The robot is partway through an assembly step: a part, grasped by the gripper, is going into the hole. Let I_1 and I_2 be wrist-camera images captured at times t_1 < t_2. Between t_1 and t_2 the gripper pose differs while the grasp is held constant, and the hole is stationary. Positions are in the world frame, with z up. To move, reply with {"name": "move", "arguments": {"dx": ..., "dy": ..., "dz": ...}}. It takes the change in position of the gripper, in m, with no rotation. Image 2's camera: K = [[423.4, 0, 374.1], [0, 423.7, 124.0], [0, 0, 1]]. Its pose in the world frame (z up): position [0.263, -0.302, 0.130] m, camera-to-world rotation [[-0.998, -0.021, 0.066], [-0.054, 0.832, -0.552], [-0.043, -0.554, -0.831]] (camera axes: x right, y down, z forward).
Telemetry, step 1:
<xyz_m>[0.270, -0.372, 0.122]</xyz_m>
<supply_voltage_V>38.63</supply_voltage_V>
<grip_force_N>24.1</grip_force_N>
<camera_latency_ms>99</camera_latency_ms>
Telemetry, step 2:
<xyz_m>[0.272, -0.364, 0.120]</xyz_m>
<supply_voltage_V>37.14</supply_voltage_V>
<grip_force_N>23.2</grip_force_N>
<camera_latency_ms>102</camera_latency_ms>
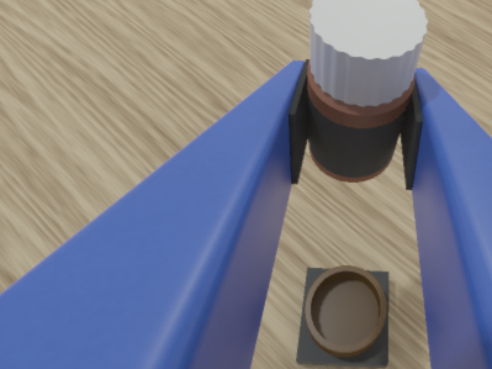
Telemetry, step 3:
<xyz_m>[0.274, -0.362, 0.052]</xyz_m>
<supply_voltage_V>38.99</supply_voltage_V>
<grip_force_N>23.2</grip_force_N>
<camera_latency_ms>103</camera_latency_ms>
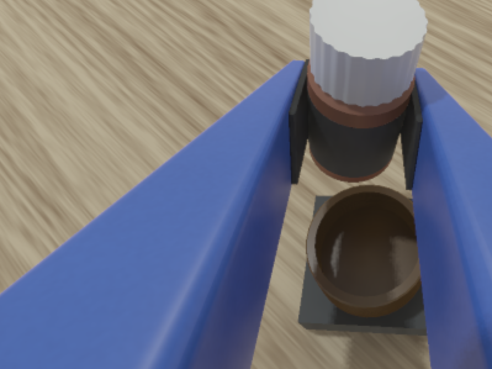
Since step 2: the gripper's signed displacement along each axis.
[0.002, 0.002, -0.068]

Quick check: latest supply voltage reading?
38.99 V
